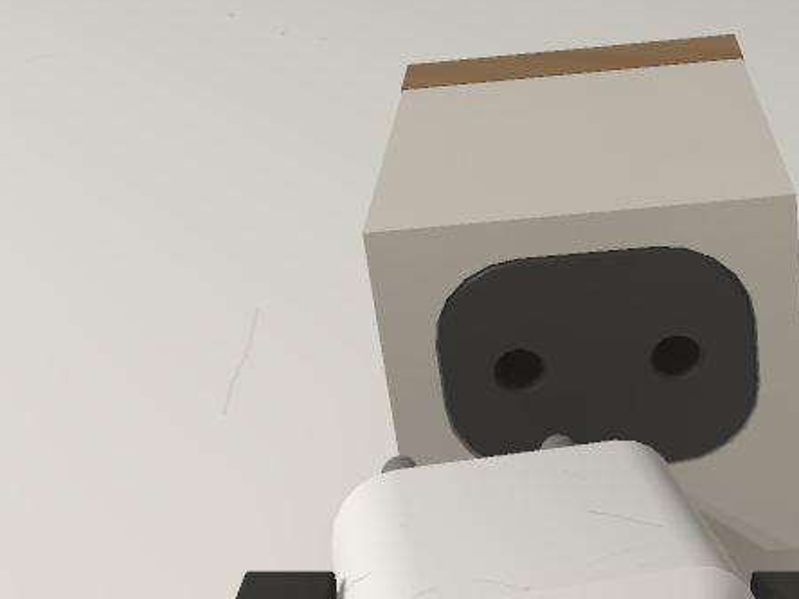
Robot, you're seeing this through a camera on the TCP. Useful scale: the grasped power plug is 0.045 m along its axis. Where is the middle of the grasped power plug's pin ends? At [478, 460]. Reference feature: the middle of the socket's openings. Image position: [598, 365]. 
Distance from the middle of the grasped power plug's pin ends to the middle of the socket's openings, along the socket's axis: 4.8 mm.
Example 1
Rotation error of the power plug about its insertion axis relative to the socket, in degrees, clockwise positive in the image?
+6

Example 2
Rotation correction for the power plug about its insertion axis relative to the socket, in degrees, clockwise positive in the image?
-6

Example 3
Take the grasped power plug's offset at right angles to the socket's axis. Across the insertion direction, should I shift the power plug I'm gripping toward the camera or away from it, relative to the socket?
I should shift it toward the camera.

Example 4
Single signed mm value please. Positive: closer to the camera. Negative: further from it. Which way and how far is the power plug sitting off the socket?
-10

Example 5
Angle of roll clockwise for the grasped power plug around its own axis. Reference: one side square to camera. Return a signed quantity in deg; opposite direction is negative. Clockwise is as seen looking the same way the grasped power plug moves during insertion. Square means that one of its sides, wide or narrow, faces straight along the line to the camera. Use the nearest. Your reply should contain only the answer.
17

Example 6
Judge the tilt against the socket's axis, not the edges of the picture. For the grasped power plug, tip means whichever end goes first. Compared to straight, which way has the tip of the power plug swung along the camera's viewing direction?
Away from the camera

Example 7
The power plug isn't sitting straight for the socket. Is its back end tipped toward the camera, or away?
Toward

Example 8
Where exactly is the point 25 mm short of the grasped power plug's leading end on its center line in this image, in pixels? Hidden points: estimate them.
[521, 581]

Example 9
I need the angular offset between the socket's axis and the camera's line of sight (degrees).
36°

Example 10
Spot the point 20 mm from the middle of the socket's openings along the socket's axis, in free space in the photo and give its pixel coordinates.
[606, 482]

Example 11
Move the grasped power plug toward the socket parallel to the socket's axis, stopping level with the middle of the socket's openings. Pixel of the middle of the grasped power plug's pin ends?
[480, 433]
